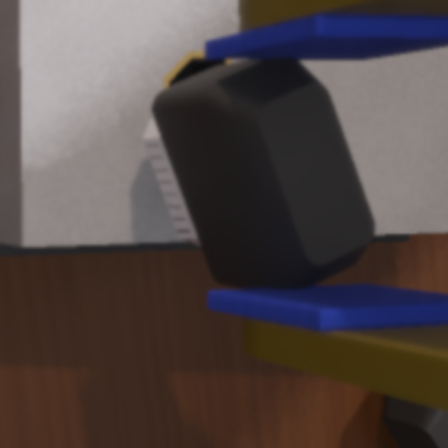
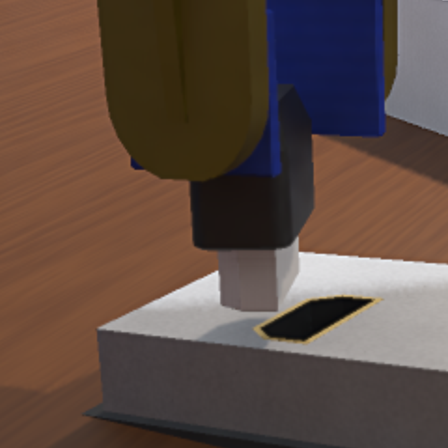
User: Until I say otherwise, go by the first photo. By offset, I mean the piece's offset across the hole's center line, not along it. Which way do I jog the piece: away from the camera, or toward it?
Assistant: away
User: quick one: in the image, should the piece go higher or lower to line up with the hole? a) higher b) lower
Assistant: a
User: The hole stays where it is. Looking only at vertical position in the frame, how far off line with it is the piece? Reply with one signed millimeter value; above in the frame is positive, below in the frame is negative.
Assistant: -7 mm
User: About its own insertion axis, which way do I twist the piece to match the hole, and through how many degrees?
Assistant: Clockwise, through 21 degrees.
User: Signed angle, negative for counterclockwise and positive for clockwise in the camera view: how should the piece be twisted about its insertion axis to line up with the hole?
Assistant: 21°
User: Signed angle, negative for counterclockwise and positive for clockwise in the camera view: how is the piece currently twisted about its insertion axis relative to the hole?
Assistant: -21°
